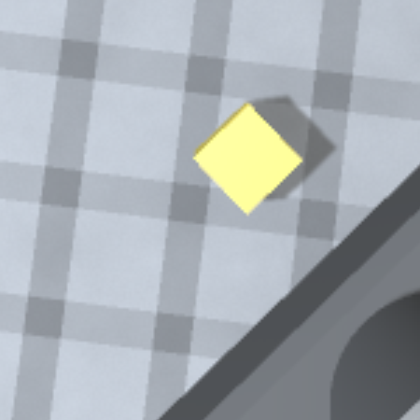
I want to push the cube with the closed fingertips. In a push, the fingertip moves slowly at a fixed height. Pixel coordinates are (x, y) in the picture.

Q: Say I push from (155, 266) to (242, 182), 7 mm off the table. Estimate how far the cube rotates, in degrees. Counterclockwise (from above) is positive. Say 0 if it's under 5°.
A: 16
